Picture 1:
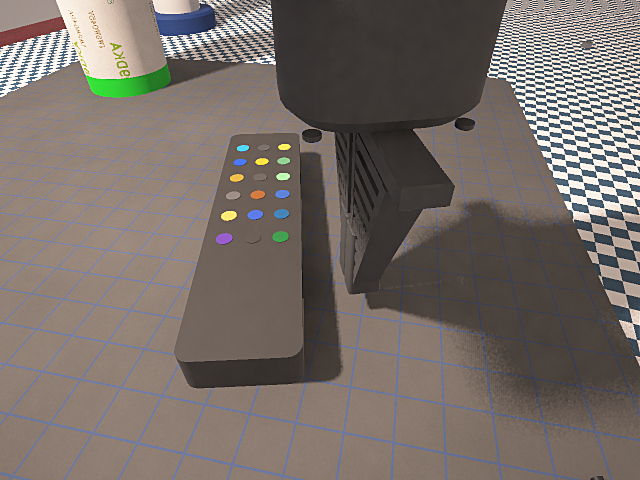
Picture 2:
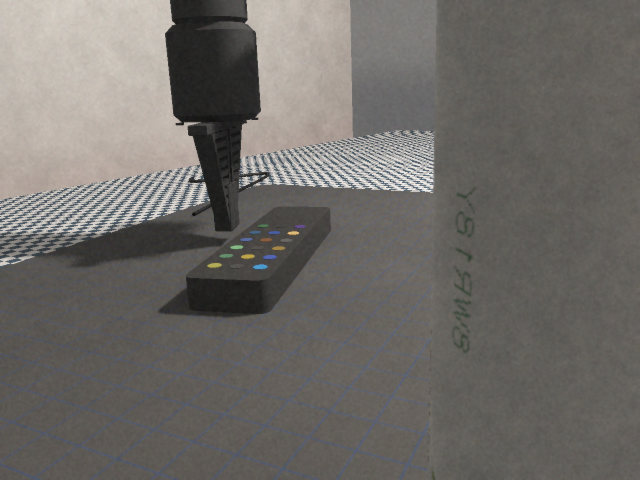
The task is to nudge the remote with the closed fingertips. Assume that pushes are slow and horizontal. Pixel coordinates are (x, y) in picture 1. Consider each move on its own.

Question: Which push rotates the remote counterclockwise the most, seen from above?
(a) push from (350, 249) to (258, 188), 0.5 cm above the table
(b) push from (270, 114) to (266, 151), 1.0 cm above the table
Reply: (a)
